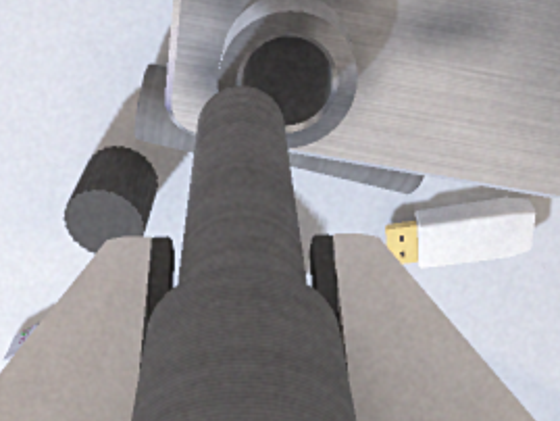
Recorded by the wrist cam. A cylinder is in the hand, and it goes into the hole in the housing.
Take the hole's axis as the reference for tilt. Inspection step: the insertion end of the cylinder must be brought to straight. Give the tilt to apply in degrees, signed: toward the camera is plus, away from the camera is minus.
1.9°

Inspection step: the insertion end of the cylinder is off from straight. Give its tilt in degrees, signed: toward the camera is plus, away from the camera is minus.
-1.9°

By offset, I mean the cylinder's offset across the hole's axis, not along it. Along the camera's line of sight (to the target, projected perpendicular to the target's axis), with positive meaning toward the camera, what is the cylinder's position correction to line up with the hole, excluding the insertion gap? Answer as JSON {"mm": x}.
{"mm": 6.6}

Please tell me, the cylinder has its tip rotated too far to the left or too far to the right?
Too far to the left.

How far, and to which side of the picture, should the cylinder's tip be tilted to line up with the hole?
3.3° to the right

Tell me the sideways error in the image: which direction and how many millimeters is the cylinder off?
Left, 7.1 mm
